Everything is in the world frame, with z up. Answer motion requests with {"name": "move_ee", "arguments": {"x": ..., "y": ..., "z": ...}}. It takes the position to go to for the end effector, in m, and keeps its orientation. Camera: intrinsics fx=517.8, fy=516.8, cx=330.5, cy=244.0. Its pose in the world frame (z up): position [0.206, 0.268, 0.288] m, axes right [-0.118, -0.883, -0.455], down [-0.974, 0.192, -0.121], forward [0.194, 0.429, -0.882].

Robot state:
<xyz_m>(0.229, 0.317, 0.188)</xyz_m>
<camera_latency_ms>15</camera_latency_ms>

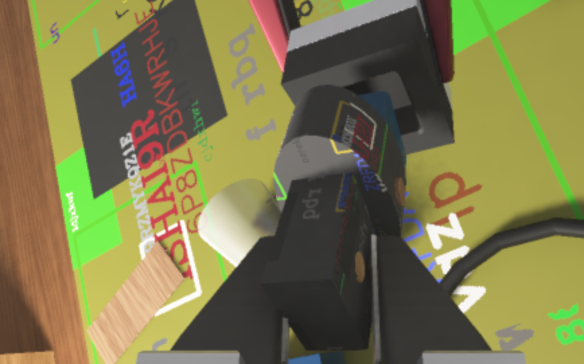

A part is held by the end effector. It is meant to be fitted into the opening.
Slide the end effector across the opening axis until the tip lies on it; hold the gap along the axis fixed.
{"name": "move_ee", "arguments": {"x": 0.226, "y": 0.317, "z": 0.181}}
